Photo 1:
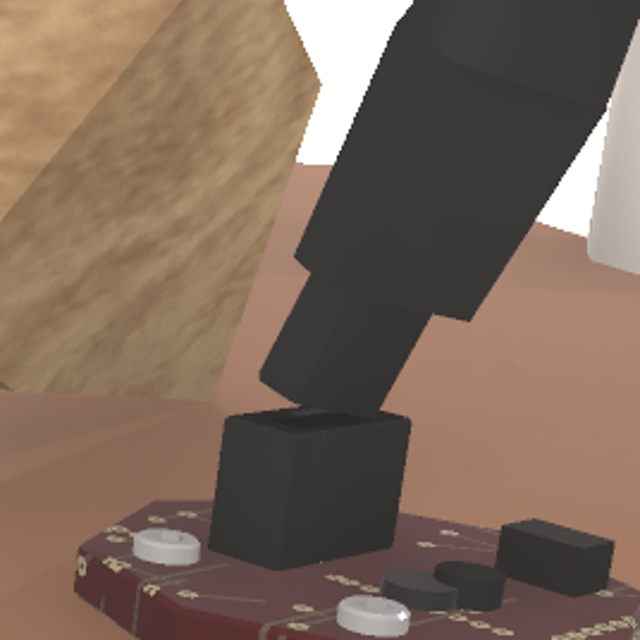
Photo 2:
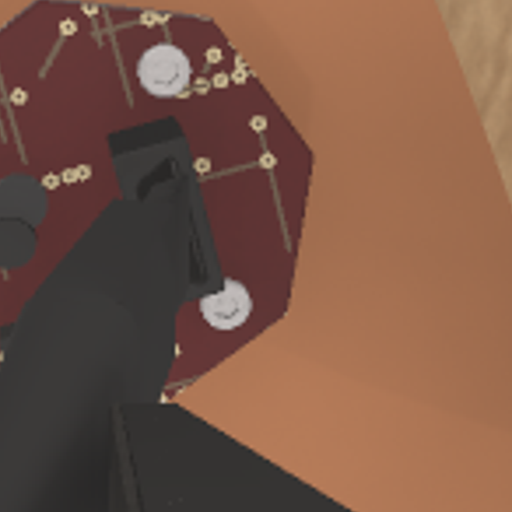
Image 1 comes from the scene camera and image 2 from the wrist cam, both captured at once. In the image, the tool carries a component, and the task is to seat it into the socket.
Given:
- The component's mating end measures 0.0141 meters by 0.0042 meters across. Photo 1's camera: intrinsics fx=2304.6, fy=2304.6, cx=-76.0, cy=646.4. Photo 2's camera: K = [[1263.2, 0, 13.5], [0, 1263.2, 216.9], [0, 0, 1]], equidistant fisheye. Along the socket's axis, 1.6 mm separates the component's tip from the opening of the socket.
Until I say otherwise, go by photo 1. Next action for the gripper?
Tilt the component's rear end 19° left and 8° to the far side, pivoting on its leading end. Twist it 15° counterclockwise, as seen from its rear end. Then guide it straight in.
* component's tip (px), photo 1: [322, 400]
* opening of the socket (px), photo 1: [320, 416]
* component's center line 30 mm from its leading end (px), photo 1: [481, 105]
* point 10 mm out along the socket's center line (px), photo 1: [335, 309]
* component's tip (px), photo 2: [171, 230]
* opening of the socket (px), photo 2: [170, 226]
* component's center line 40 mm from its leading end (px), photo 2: [59, 439]
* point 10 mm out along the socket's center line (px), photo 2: [179, 252]
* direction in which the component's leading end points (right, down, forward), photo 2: [0.33, -0.42, 0.85]
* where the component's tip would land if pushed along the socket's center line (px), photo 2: [170, 226]
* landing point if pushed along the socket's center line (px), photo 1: [320, 416]
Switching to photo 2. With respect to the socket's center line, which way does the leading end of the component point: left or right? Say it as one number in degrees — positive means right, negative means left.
21
